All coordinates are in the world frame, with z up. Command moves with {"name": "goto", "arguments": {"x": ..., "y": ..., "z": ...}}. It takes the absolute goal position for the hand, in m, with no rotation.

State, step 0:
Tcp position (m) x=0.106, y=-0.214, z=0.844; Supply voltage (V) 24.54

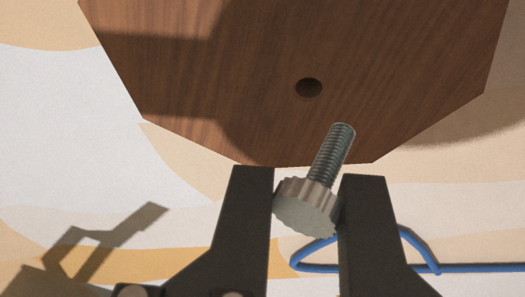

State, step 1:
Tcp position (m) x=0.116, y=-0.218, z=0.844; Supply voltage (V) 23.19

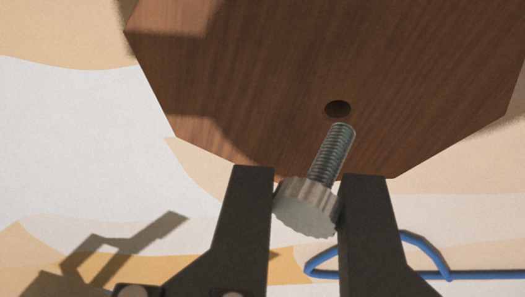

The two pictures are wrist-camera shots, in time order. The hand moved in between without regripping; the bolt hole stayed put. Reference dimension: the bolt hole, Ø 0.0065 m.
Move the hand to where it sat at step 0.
{"name": "goto", "arguments": {"x": 0.106, "y": -0.214, "z": 0.844}}

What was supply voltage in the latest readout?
23.19 V

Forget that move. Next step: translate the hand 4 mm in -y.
{"name": "goto", "arguments": {"x": 0.116, "y": -0.222, "z": 0.844}}
